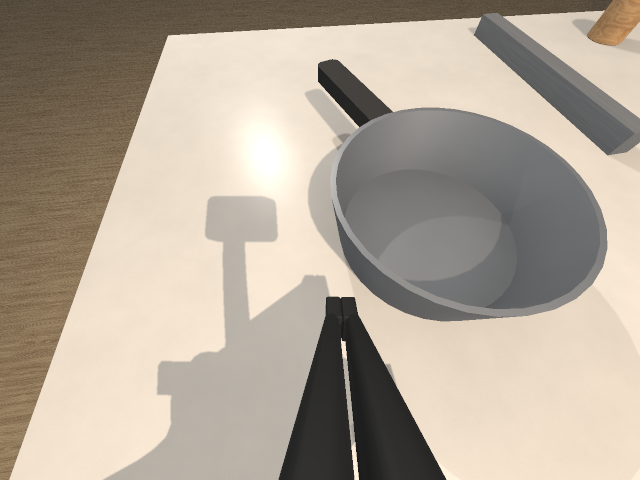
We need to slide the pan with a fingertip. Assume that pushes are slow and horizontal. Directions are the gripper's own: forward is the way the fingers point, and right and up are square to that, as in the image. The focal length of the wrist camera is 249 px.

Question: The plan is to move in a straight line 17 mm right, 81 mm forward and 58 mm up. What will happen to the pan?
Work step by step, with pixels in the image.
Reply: The push goes from (339, 308) to (359, 169).
In the image, it goes mostly up.
The center of mass is at (430, 213). Projected to the push's height, it's at (443, 194).
The push's line passes left of the center of mass.
Pushing up, left of the center of mass, turns it clockwise.
Answer: It slides, and turns clockwise by about 35° (seen from above).

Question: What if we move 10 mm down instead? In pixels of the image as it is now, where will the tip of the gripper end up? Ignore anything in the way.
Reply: (339, 322)

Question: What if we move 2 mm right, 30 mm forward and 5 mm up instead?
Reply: (340, 270)

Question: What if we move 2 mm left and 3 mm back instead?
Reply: (336, 312)

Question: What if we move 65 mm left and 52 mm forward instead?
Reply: (244, 259)
